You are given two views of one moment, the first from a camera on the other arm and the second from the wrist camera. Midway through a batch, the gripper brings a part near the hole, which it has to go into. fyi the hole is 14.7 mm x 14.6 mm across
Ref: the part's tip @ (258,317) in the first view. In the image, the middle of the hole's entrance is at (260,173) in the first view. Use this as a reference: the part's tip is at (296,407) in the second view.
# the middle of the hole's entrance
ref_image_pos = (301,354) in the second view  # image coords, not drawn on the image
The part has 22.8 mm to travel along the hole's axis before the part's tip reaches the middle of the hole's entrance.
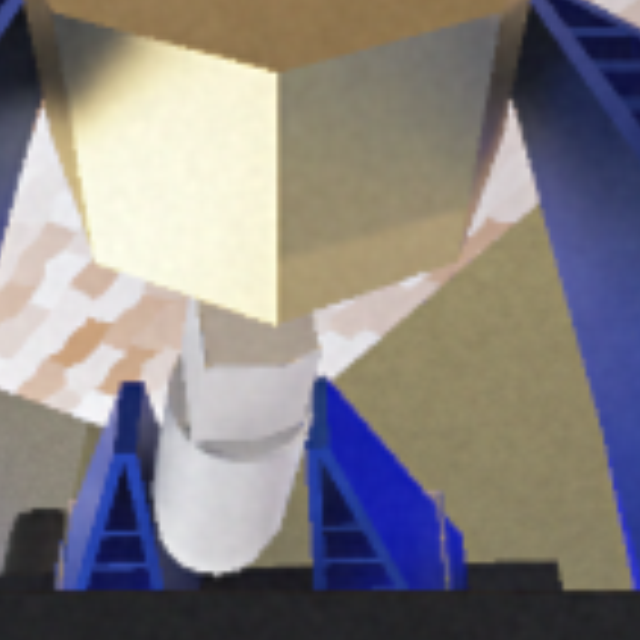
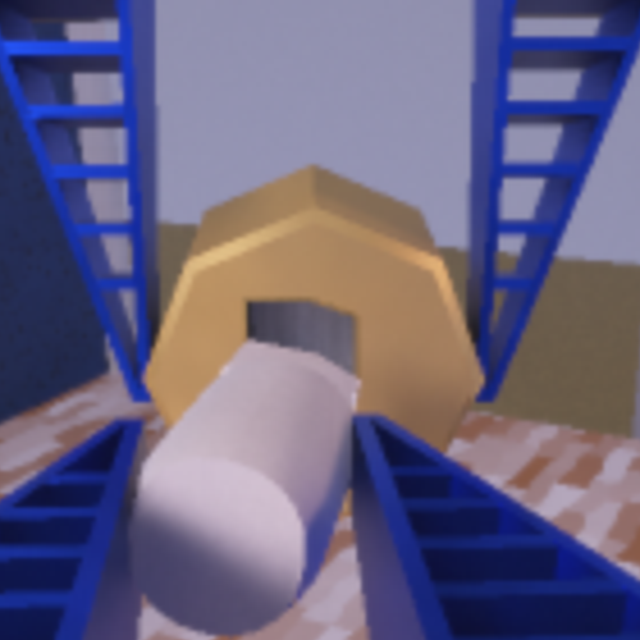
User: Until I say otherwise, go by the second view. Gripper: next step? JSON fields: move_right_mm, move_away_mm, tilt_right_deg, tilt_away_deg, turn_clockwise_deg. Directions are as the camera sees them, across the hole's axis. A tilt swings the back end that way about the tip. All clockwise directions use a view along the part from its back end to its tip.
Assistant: {"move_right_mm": 0.5, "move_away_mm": 1.5, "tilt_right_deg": 9, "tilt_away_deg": 5, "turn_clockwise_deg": -9}
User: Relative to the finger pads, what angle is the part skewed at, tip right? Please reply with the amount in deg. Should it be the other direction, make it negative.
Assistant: 12.3
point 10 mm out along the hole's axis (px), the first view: (261,236)
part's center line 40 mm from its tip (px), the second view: (217,544)
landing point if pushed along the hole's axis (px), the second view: (297,343)
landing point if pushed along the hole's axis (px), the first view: (255,184)
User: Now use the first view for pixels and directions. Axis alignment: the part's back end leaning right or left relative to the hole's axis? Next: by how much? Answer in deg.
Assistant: left, 9.4°
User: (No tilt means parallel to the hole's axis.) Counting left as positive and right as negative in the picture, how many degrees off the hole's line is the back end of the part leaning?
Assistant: 9.4°
